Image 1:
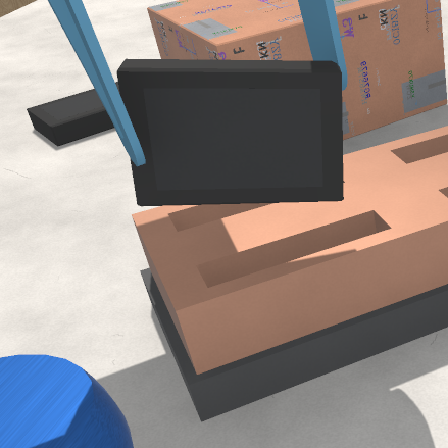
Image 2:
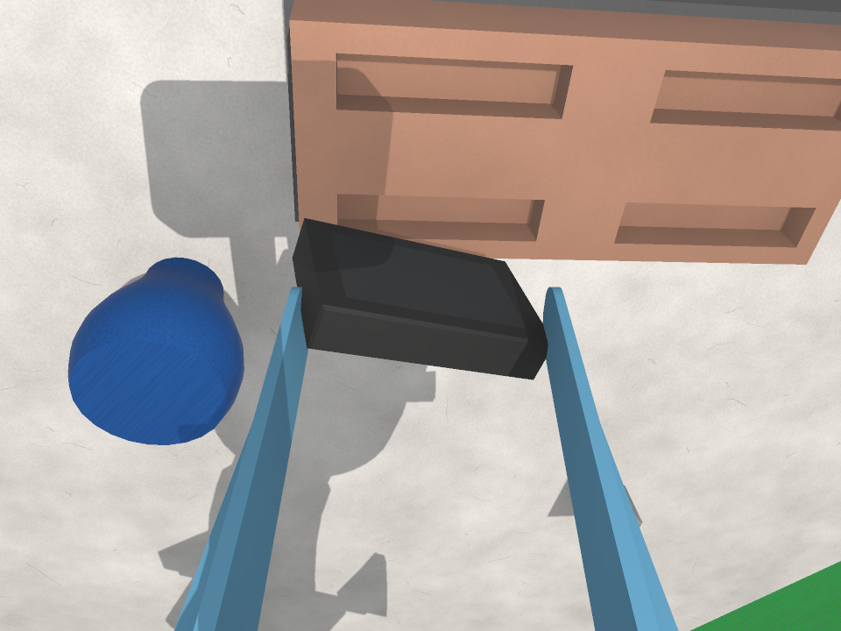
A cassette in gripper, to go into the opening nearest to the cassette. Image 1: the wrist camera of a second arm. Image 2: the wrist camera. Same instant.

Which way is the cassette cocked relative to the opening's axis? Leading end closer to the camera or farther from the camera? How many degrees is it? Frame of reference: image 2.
farther, 1 degree
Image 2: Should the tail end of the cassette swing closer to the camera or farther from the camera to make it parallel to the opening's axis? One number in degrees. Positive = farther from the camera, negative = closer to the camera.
1
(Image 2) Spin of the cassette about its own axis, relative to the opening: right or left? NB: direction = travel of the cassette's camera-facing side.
right
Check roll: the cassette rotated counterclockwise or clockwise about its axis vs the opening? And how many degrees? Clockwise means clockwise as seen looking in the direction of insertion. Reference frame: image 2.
clockwise, 17 degrees
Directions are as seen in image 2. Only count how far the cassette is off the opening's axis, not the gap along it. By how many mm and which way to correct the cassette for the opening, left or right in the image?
11.9 mm right
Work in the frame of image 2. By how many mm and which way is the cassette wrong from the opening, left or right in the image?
11.9 mm left
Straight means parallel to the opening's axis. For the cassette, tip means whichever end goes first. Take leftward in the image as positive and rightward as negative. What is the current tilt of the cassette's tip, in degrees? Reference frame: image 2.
9°
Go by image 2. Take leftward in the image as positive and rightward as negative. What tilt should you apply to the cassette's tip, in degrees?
-9°
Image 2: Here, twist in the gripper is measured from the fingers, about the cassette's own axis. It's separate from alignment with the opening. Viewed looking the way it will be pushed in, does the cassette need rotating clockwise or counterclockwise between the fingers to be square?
counterclockwise
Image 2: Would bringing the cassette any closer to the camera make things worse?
Yes
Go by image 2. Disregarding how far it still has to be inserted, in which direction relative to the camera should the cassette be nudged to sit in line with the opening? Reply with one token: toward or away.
away
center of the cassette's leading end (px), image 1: (243, 197)
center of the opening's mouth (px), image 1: (295, 246)
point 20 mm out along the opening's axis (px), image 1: (284, 189)
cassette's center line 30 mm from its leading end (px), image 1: (235, 95)
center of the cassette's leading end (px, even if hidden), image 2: (402, 258)
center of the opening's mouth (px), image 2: (440, 218)
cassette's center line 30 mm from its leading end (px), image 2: (429, 325)
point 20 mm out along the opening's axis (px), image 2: (447, 257)
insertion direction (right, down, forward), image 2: [-0.08, -0.64, 0.76]
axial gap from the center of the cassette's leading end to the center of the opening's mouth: 21.2 mm
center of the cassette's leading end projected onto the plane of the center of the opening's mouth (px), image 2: (399, 216)
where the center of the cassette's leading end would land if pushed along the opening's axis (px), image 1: (258, 257)
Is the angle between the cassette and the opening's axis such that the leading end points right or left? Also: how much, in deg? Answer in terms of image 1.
left, 8 degrees
